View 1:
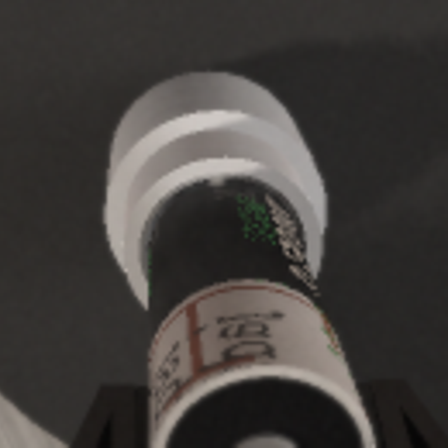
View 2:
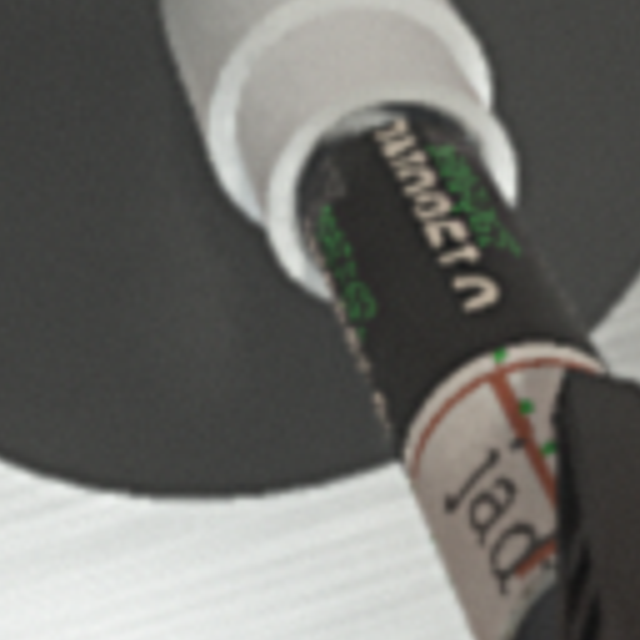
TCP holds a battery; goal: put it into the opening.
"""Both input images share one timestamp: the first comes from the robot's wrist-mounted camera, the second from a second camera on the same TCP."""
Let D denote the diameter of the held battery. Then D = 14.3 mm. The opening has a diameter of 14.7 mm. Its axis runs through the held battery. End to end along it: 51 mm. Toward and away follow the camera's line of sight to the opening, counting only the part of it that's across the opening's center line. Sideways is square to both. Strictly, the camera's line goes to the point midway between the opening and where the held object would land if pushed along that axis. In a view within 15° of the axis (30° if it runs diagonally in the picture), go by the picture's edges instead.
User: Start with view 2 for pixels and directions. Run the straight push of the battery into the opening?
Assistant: Yes. It's lined up and straight, so slide it straight in.
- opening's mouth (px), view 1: [222, 250]
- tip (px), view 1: [223, 252]
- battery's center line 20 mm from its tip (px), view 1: [236, 319]
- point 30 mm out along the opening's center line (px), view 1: [242, 355]
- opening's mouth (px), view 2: [392, 197]
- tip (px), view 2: [397, 204]
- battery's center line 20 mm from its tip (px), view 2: [470, 349]
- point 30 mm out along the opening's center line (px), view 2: [509, 425]
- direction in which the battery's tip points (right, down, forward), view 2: [-0.24, -0.44, 0.86]
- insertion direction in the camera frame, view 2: [-0.24, -0.44, 0.86]
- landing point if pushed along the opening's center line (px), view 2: [393, 197]
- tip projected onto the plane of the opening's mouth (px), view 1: [222, 249]
